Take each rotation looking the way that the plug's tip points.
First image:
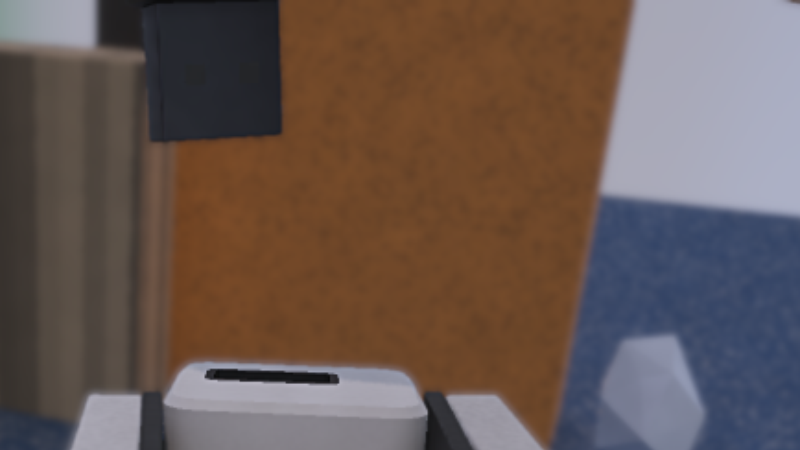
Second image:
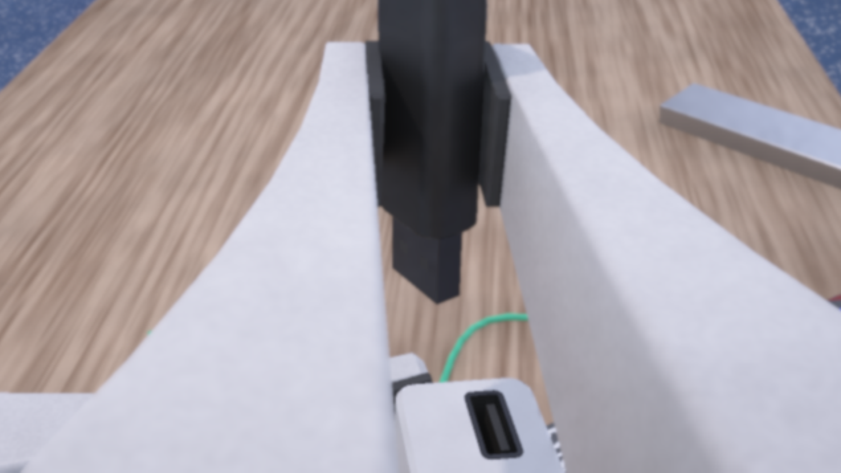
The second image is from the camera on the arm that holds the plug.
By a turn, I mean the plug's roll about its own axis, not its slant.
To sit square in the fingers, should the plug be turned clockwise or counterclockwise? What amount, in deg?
31 degrees clockwise
